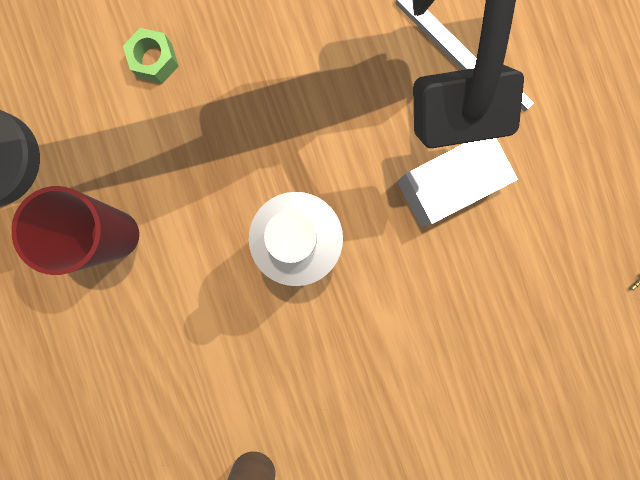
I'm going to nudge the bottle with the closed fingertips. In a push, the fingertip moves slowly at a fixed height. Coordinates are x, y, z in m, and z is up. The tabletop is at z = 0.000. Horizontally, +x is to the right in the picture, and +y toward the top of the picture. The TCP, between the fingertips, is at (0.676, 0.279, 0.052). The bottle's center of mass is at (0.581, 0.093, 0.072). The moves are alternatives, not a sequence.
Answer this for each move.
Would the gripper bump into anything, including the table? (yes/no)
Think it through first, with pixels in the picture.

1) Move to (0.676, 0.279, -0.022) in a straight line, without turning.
Path of the gripper's tip: (417, 12) to (401, 52)
Height above the table: 0.052 m to -0.022 m
After 0.052 m, a finger hits the table at (405, 44).
Answer: yes

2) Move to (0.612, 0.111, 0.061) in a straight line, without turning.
Path of the gripper's tip: (417, 12) to (340, 218)
Height above the table: 0.052 m to 0.061 m
After 0.163 m, the body of the gripper hits the bottle at (289, 210).
Answer: yes
